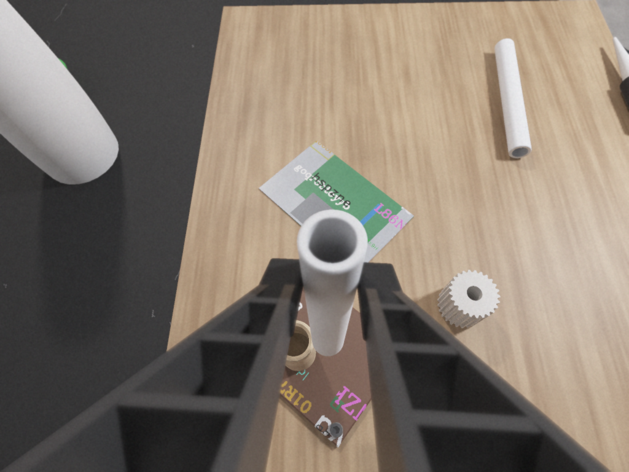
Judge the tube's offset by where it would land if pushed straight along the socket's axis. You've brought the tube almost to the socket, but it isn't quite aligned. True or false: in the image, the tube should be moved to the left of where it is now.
True
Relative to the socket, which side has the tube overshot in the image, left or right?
Right
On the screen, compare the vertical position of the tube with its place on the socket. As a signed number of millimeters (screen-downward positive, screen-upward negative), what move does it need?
-2.0 mm
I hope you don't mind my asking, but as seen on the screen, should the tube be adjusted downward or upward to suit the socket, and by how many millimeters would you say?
Upward, 2.0 mm
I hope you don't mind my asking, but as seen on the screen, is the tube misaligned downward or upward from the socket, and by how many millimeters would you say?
Downward, 2.0 mm
